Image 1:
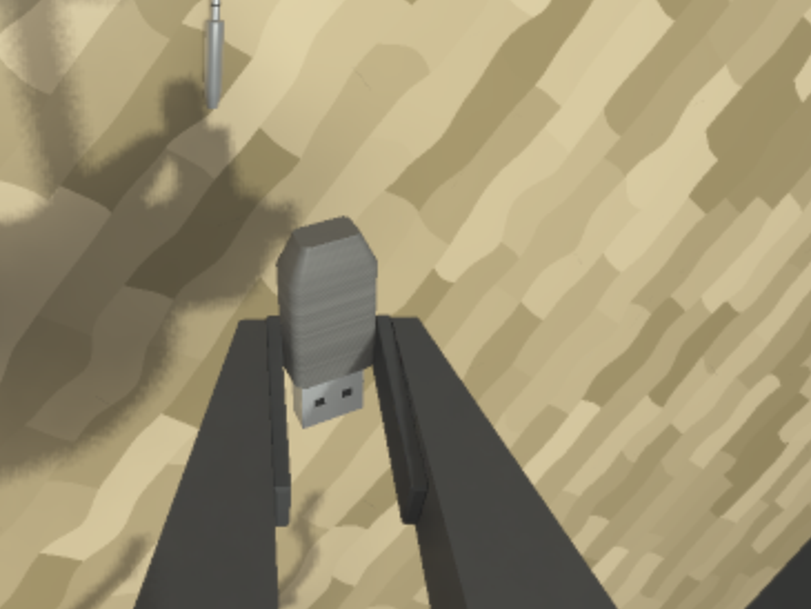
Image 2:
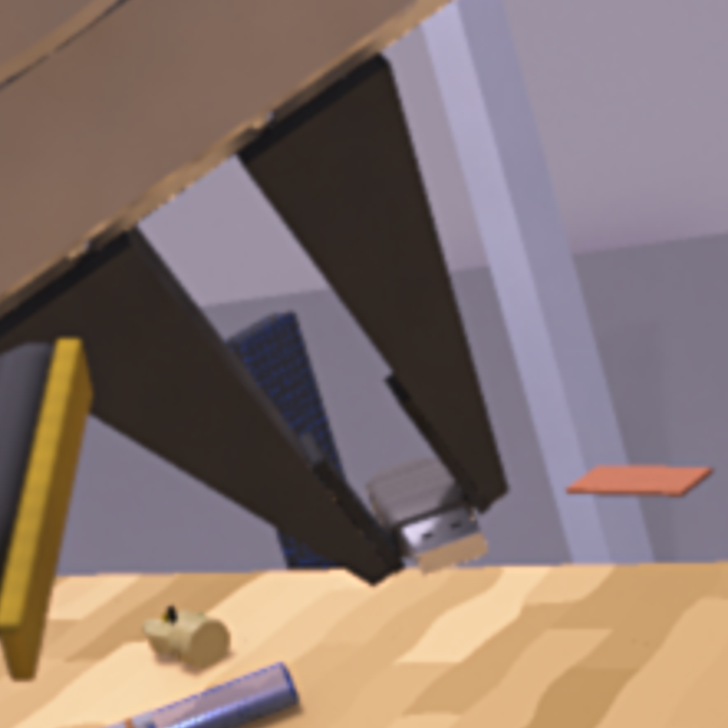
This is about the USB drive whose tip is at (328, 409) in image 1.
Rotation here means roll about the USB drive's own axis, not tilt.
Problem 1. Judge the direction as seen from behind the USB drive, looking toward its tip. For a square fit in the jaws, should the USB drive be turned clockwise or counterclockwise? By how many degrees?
Clockwise, 19°
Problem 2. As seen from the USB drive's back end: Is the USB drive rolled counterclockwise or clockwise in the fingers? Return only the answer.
Counterclockwise
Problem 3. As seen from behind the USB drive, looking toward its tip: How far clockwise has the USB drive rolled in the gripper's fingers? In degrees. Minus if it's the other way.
-19
